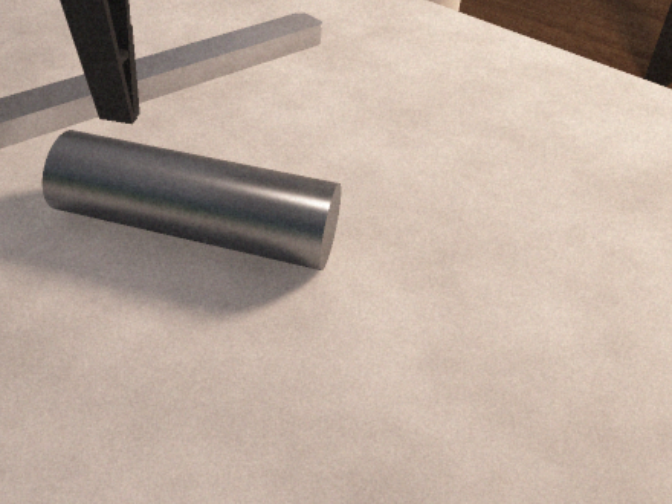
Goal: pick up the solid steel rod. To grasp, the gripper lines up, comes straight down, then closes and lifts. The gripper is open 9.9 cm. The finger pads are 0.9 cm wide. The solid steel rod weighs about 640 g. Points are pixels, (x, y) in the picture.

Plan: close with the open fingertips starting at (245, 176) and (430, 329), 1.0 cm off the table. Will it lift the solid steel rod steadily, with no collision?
No.
